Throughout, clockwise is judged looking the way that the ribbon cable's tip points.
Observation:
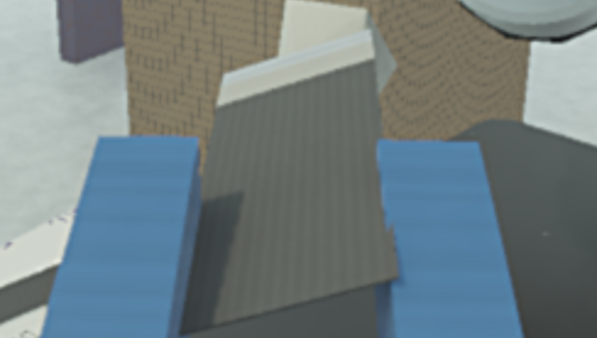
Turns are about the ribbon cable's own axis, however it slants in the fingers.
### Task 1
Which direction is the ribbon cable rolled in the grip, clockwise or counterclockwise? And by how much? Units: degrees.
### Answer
Counterclockwise, 20°
